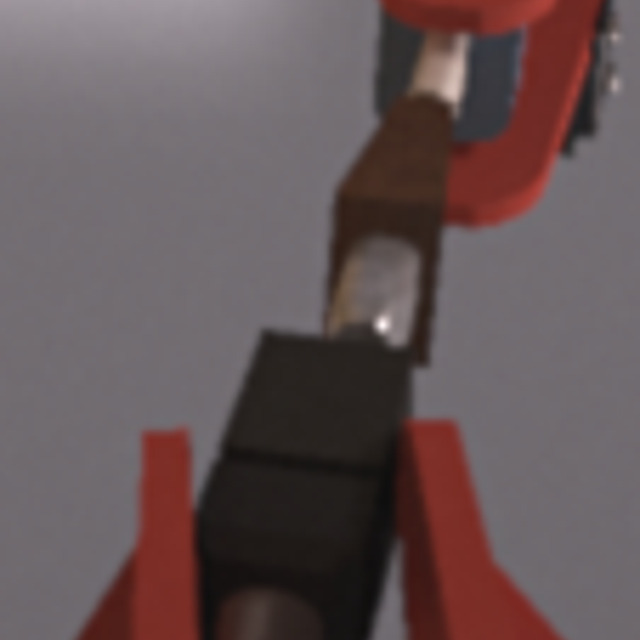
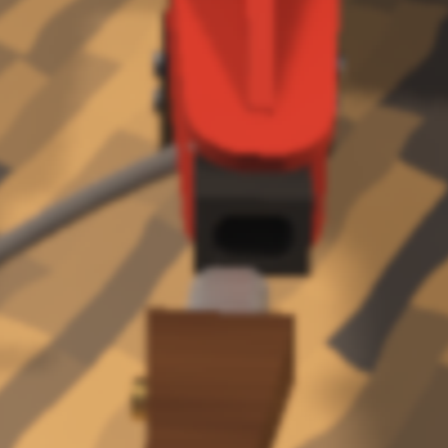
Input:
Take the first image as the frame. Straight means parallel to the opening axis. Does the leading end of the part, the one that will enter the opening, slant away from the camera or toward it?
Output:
toward
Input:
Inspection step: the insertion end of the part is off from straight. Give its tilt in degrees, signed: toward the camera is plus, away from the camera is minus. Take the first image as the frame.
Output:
6.2°
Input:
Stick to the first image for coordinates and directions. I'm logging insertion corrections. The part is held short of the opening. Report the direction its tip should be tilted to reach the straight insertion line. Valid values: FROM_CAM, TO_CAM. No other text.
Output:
FROM_CAM
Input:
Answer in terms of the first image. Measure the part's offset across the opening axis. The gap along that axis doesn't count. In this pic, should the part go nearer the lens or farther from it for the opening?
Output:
Nearer
